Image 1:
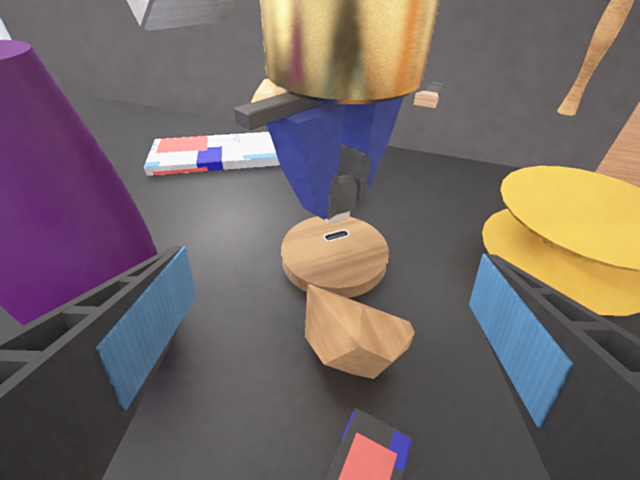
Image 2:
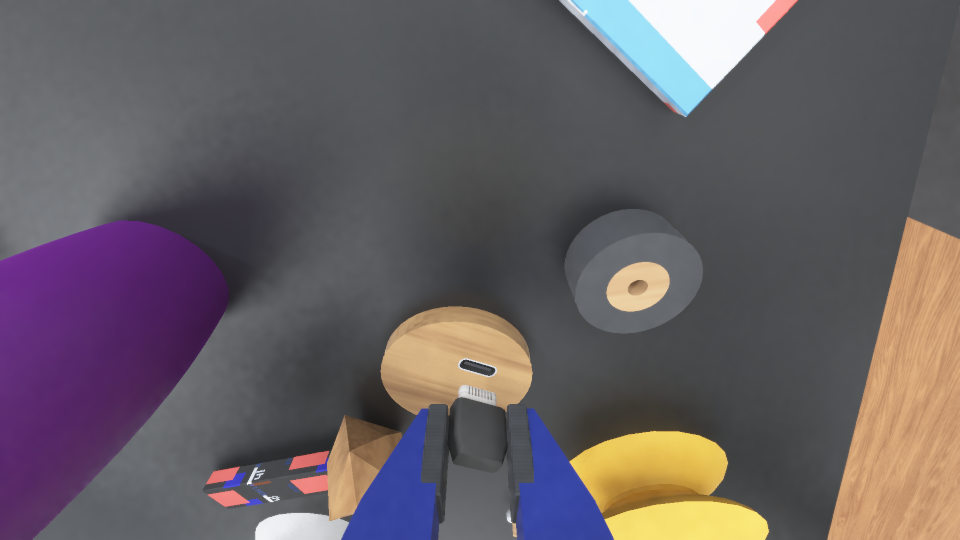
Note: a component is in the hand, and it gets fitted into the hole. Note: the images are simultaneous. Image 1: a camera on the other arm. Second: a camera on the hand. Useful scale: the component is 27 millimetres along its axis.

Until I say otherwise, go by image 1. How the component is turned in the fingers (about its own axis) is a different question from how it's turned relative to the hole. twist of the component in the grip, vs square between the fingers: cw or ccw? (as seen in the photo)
cw

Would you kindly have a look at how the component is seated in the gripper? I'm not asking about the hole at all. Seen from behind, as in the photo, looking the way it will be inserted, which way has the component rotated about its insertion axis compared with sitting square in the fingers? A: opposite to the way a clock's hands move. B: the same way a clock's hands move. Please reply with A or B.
B
